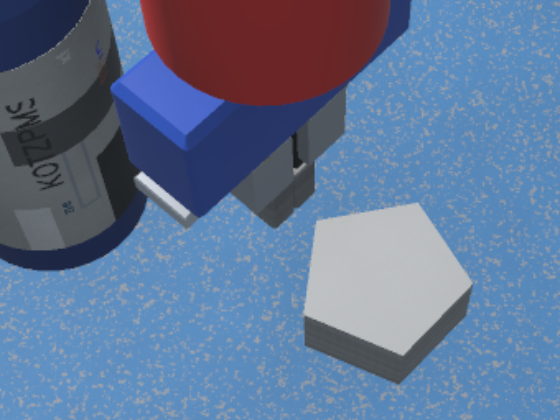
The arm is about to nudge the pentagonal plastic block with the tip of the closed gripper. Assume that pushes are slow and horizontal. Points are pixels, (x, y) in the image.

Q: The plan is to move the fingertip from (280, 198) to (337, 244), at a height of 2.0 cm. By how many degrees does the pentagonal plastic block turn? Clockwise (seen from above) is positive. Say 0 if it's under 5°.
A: 0
